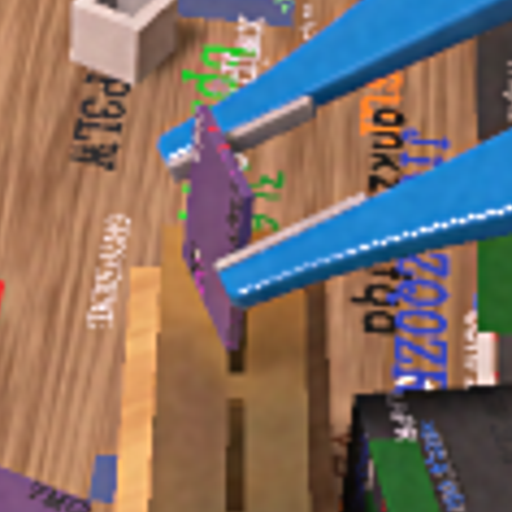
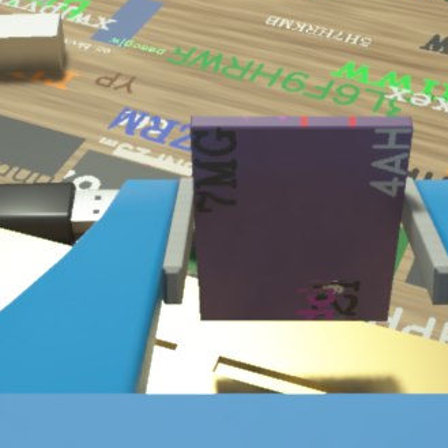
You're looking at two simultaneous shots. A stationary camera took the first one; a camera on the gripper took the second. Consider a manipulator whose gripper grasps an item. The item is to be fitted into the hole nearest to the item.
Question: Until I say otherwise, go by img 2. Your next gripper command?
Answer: Roll the item 19.0 degrees clockwise, as seen from its upper end. Move the item 2 mm to the right and 6 mm toward the viewer. Then slide it straight in.
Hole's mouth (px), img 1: x=237, y=322
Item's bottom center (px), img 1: x=209, y=302
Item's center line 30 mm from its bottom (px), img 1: x=223, y=159
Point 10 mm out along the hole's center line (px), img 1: x=241, y=277
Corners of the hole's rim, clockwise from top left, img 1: x=229, y=273, x=246, y=274, x=246, y=374, x=227, y=373
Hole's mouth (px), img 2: x=305, y=388
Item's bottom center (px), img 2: x=293, y=316
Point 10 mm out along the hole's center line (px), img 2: x=308, y=337
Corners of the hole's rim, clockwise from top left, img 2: x=219, y=355, x=403, y=405, x=398, y=424, x=211, y=372
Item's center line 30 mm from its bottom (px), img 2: x=300, y=135
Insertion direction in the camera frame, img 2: [0.00, 0.77, 0.63]
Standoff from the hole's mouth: 7 mm
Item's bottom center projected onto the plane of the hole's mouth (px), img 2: x=291, y=352
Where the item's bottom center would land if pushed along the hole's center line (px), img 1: x=207, y=335

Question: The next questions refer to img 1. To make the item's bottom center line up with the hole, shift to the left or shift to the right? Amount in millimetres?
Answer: Right, 5 mm

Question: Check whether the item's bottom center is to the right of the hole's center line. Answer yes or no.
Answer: No
